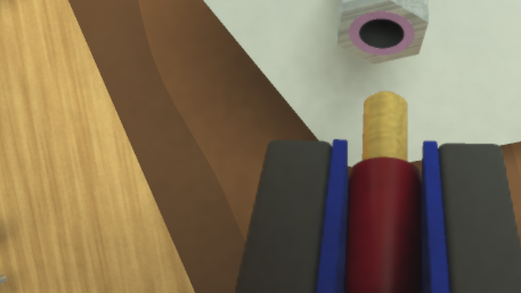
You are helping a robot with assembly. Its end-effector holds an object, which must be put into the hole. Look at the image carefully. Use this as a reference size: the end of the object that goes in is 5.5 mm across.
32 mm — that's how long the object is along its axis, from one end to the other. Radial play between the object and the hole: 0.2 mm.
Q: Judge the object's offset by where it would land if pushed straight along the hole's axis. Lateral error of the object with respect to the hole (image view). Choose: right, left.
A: Right

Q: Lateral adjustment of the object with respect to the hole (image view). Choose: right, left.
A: Left

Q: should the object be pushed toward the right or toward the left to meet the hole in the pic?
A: toward the left
